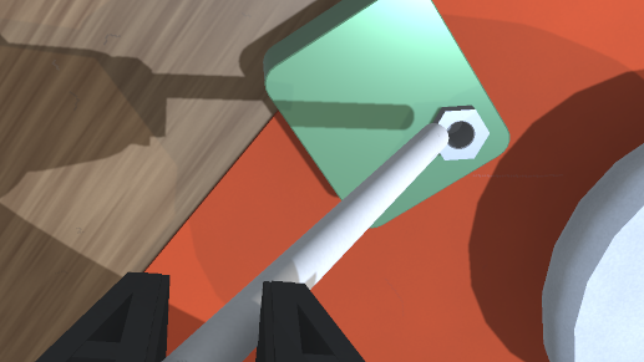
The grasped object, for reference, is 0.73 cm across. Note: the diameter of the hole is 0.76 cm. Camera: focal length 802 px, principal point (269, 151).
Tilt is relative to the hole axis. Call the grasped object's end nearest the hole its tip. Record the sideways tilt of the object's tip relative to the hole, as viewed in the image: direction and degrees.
Right, 28°
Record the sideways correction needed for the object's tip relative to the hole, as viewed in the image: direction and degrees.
Left, 28°
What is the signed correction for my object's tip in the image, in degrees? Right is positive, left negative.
-28°
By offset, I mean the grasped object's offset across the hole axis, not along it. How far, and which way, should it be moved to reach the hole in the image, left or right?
10.2 mm right
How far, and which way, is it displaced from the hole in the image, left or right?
10.2 mm left
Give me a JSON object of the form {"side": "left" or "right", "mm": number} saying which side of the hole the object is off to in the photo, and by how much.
{"side": "left", "mm": 10.2}
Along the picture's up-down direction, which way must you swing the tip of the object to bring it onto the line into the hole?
Upward
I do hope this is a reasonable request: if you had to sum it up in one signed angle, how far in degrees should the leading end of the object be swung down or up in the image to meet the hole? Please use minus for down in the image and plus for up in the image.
+2°
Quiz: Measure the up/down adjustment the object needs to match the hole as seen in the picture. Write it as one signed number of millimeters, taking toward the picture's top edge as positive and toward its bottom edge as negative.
-4.1 mm
